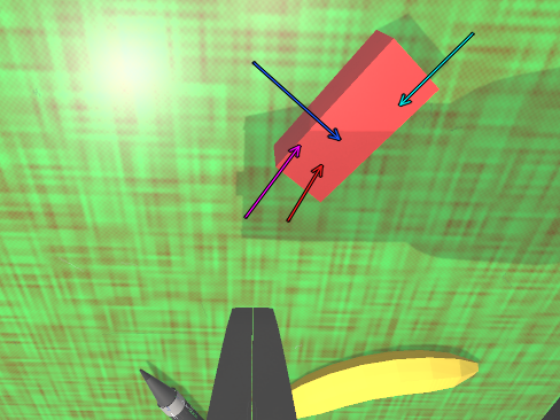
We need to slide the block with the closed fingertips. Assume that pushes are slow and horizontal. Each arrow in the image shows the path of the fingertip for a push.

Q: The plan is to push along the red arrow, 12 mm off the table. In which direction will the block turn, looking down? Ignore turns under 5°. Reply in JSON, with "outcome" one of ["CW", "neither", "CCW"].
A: {"outcome": "neither"}
